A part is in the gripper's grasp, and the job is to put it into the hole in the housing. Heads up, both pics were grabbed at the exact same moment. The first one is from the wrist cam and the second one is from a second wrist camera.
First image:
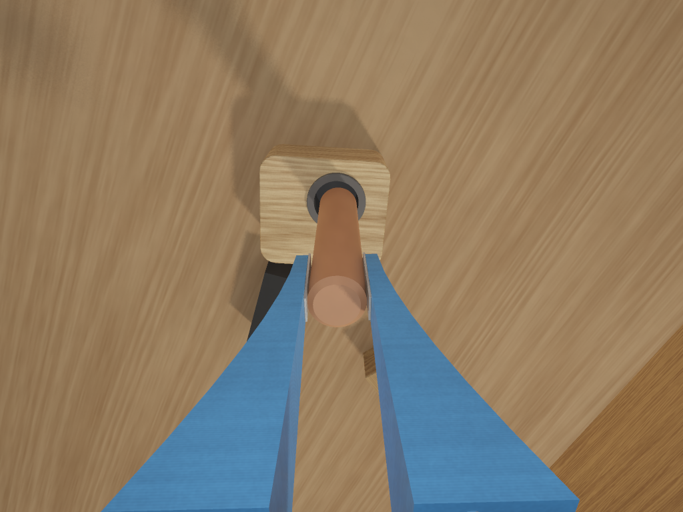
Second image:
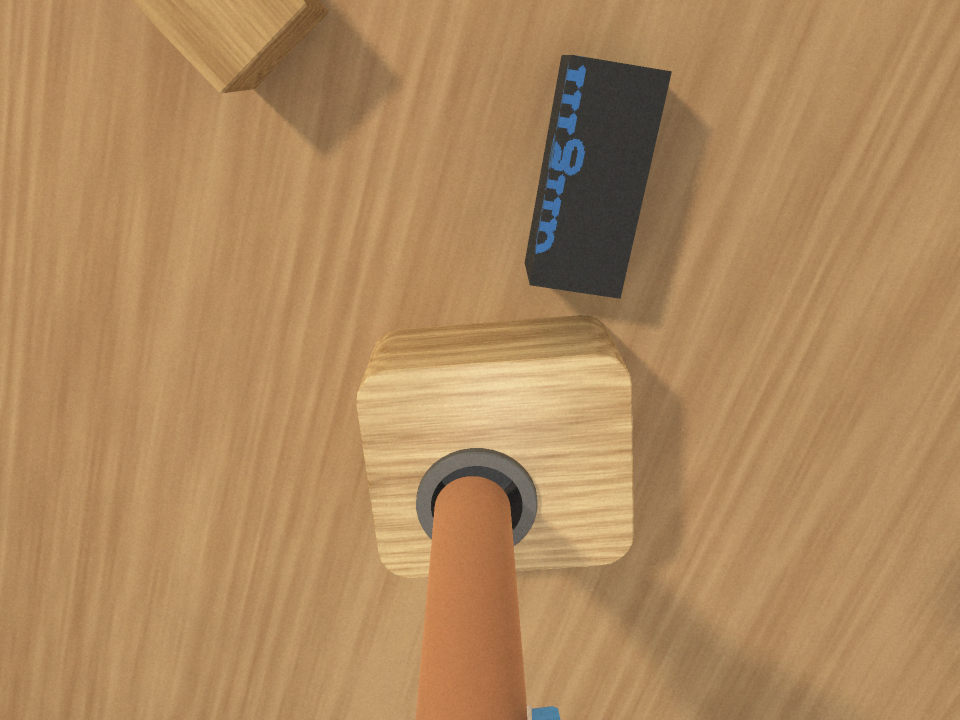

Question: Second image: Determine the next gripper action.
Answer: It's lined up and straight, so push it straight in.
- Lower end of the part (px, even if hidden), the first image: [338, 204]
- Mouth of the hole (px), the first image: [336, 203]
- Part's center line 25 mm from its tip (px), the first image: [337, 221]
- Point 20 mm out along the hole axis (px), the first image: [336, 215]
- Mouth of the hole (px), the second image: [476, 506]
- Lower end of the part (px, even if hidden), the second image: [472, 505]
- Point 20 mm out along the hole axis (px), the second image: [476, 552]
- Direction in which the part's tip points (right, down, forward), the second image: [-0.01, -0.35, 0.94]
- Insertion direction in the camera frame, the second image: [0.00, -0.36, 0.93]
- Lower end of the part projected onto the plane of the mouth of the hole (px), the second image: [472, 505]
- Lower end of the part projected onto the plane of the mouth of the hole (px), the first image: [338, 204]
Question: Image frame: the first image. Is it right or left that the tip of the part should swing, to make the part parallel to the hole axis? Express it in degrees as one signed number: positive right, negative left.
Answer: 0
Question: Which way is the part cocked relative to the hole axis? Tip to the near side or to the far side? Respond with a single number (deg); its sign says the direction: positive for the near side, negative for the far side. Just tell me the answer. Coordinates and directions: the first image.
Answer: 0
